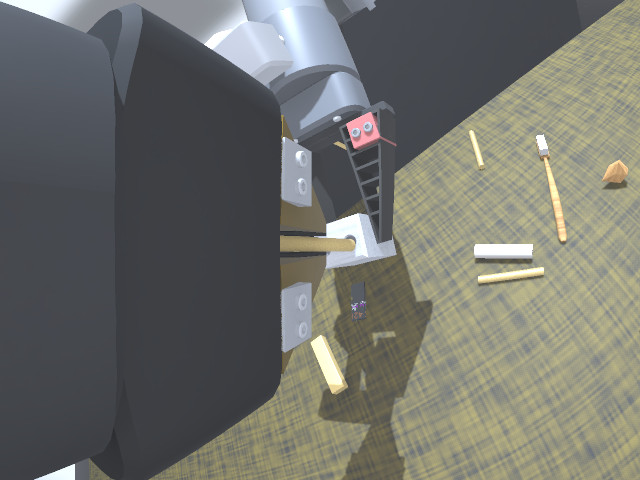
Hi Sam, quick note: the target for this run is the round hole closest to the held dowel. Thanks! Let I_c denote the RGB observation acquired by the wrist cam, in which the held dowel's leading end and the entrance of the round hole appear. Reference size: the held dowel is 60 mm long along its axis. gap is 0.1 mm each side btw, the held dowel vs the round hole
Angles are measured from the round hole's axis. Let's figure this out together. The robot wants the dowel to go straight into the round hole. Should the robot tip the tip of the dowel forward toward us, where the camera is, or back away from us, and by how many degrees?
Back away from us, 4 degrees.
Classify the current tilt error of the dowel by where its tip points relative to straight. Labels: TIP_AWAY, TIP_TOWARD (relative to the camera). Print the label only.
TIP_TOWARD
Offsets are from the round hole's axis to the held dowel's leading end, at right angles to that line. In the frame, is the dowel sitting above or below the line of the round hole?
Below
